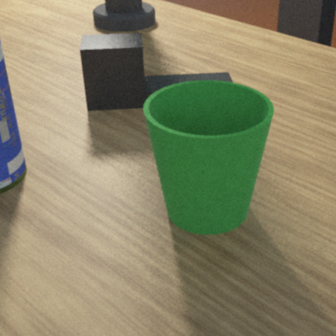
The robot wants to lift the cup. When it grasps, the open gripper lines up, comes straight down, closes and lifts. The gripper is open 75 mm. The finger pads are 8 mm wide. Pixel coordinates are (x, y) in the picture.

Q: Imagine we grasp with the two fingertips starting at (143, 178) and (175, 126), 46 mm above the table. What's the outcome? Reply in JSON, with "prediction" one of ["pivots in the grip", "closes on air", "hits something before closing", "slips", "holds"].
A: {"prediction": "slips"}
